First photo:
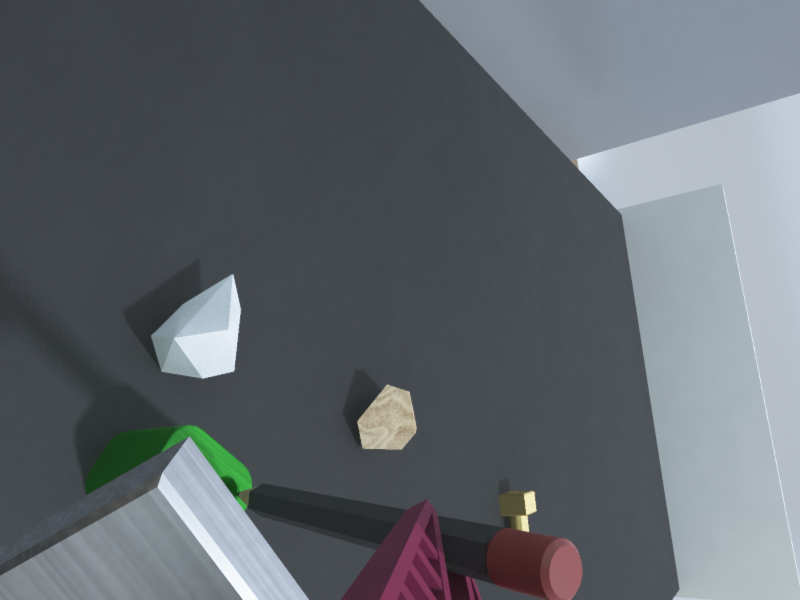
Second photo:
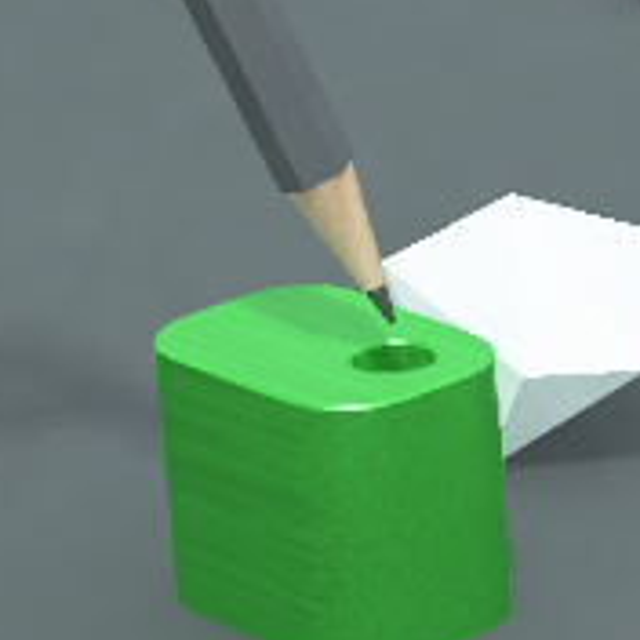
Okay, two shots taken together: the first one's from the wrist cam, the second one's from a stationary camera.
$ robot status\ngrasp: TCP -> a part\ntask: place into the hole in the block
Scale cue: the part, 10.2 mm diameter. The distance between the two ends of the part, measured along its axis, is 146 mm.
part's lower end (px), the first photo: (237, 493)
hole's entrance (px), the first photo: (227, 491)
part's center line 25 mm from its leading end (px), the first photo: (266, 500)
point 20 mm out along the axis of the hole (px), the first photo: (267, 491)
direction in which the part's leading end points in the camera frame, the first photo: [-0.58, 0.16, 0.80]
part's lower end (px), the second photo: (393, 322)
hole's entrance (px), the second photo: (393, 355)
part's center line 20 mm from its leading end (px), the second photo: (322, 182)
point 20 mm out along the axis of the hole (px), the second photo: (382, 204)
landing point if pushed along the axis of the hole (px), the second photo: (395, 358)
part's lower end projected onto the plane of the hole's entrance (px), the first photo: (228, 494)

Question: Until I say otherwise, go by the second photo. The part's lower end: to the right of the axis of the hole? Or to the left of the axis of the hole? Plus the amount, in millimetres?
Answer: 0 mm

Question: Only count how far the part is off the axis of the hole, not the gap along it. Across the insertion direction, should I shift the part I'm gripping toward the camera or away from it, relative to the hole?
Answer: I should shift it away from the camera.

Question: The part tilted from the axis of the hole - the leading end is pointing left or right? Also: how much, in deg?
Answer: 22° right

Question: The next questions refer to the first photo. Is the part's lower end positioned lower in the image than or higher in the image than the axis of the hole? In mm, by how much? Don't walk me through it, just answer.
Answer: 1 mm lower
